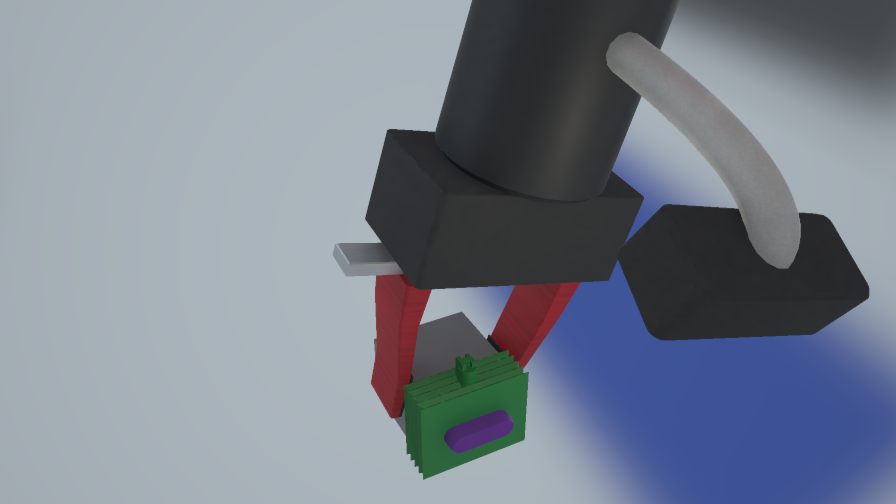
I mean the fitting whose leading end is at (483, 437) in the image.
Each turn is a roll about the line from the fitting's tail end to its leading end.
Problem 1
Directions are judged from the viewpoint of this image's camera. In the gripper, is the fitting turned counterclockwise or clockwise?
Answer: Counterclockwise
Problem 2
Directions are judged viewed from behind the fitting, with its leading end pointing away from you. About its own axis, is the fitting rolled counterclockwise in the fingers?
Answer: No
